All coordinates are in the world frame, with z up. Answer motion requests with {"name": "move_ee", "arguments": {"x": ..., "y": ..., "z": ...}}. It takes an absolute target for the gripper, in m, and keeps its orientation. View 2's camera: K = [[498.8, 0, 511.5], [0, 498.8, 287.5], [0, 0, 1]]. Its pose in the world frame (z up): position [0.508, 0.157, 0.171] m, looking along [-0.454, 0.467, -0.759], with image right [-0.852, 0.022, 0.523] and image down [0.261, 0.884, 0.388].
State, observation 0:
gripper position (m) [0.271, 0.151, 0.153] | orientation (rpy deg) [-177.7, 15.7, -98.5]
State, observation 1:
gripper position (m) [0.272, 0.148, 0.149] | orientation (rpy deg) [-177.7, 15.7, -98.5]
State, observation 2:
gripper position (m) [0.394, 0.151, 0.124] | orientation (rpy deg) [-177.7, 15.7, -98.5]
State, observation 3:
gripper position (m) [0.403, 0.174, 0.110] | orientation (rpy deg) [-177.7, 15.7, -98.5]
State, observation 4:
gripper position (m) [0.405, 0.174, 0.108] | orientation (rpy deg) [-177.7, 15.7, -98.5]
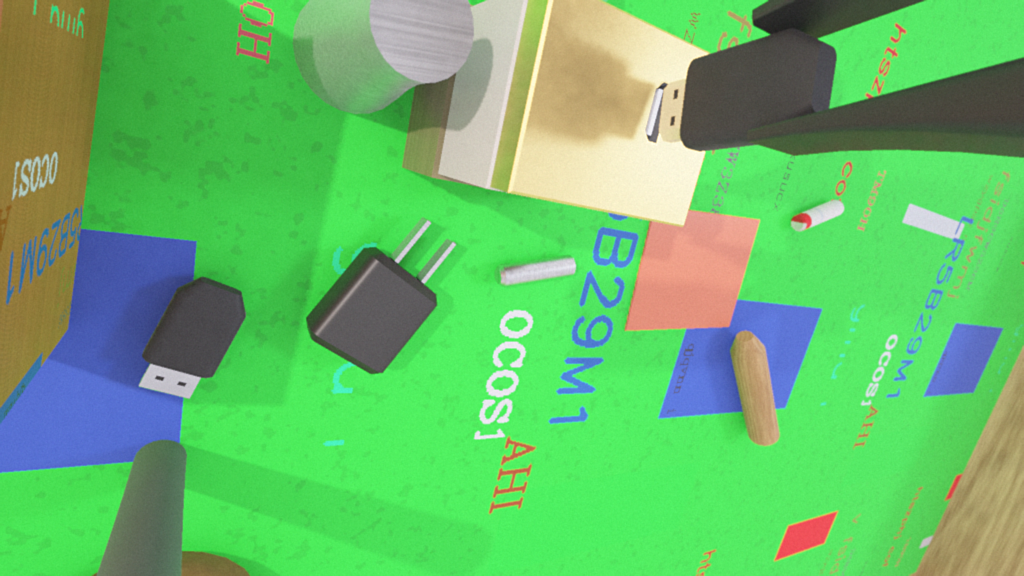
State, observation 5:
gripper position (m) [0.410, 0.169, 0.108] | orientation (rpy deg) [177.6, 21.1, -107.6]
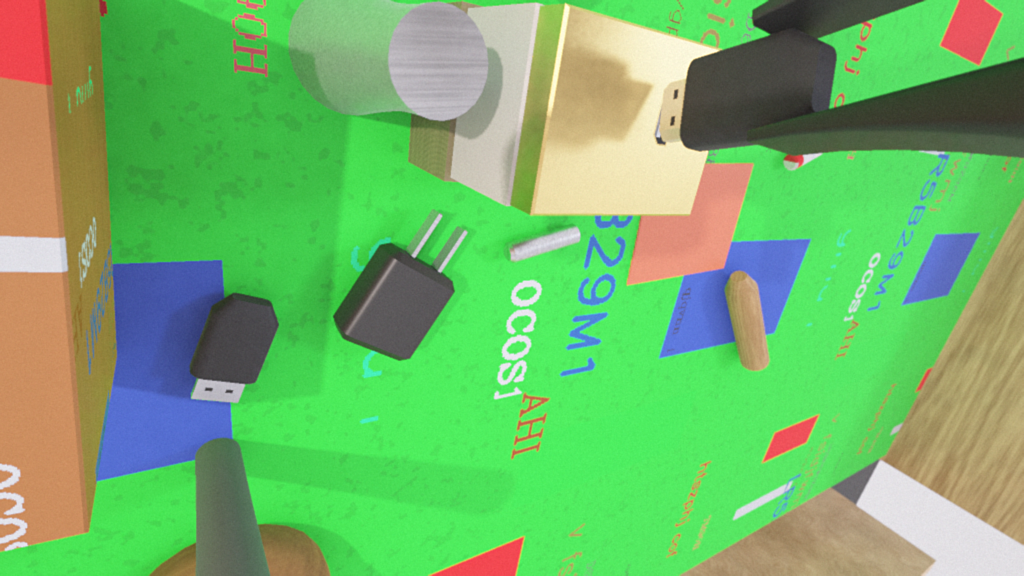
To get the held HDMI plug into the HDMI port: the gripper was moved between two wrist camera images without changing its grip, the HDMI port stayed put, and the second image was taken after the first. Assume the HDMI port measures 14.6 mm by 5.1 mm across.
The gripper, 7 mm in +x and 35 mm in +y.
{"name": "move_ee", "arguments": {"x": 0.417, "y": 0.204, "z": 0.108}}
